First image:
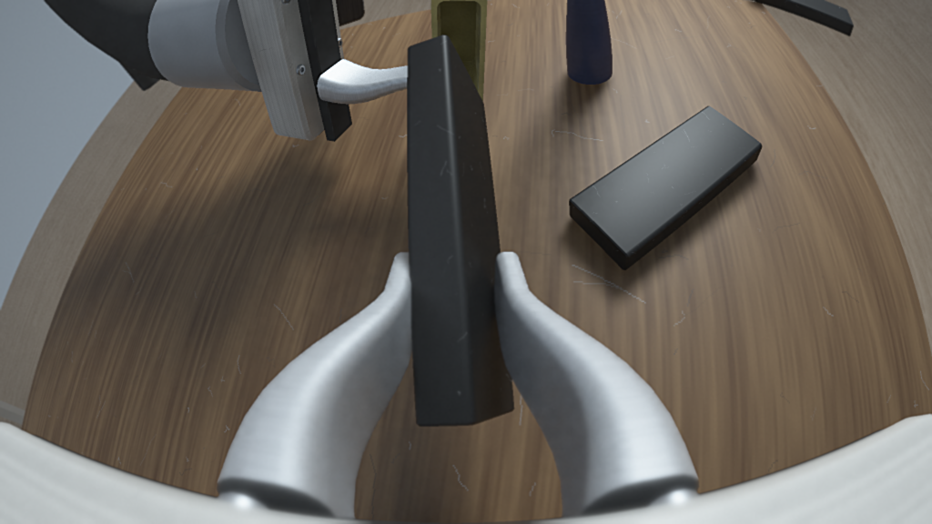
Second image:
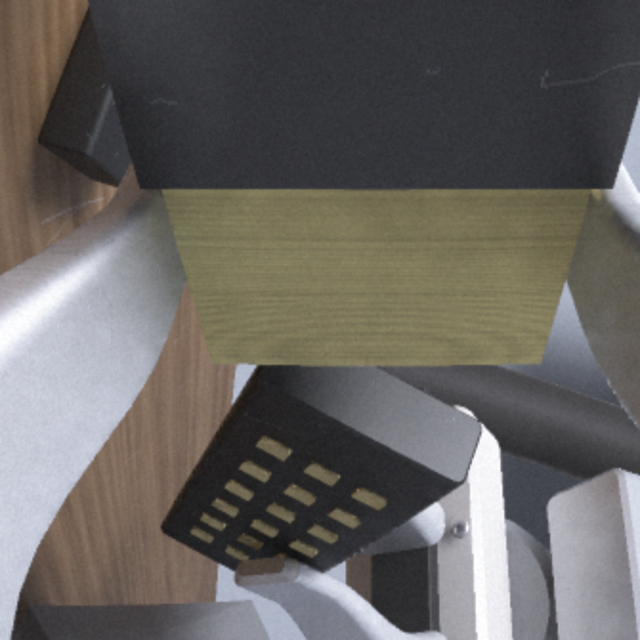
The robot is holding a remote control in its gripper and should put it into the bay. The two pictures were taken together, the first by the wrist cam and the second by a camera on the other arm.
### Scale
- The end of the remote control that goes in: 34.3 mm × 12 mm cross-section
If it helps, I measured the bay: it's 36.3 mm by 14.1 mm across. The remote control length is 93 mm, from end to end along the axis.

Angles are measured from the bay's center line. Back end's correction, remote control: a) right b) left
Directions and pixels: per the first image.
b
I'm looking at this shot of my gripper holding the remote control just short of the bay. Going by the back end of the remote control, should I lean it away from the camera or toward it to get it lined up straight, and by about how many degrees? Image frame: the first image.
Toward the camera, 21°
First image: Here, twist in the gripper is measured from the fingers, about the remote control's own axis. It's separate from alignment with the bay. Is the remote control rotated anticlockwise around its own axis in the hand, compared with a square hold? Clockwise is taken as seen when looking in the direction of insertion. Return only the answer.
yes
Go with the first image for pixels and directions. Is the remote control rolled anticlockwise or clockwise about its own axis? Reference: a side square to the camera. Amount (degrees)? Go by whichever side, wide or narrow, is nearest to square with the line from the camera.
18° anticlockwise
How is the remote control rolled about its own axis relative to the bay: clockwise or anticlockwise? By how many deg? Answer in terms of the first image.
21° anticlockwise
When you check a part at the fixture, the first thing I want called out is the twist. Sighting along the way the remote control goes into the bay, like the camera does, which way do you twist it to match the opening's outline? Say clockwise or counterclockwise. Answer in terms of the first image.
clockwise
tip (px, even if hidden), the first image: (448,77)
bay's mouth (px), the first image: (458,50)
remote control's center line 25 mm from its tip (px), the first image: (453,145)
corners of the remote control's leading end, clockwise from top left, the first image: (407,46), (445,34), (483,104), (451,112)
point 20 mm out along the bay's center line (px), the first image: (459,75)
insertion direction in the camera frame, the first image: [-0.01, -0.78, 0.62]
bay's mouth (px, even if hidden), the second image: (376,304)
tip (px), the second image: (374,402)
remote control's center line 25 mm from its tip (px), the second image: (321,457)
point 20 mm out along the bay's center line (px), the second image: (376,380)
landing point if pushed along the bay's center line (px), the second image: (374,325)
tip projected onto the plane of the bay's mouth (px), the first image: (449,51)
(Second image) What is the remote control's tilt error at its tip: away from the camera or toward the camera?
The tip is off by 4° toward the camera.
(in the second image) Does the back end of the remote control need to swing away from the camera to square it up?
No
